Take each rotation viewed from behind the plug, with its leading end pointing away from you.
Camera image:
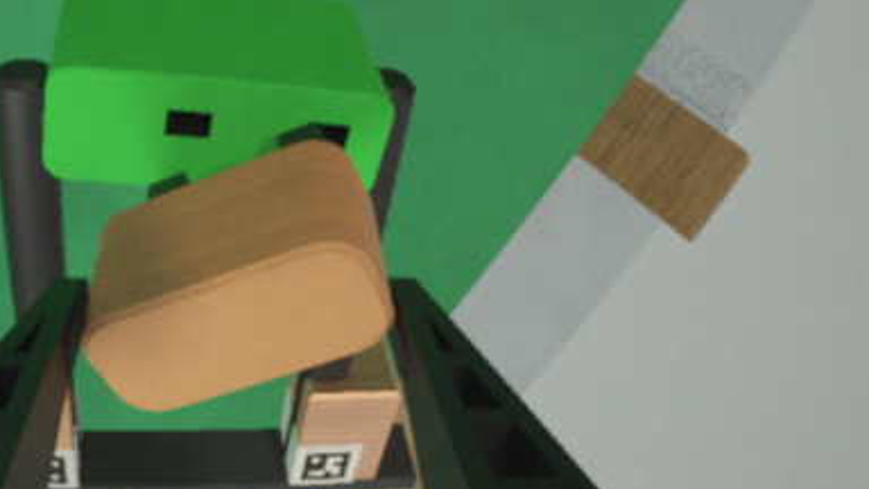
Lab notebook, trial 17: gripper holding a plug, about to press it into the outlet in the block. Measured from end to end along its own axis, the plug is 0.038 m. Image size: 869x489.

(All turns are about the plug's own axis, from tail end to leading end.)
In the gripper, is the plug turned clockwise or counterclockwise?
counterclockwise
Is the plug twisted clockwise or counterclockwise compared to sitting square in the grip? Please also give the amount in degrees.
counterclockwise, 24.9 degrees
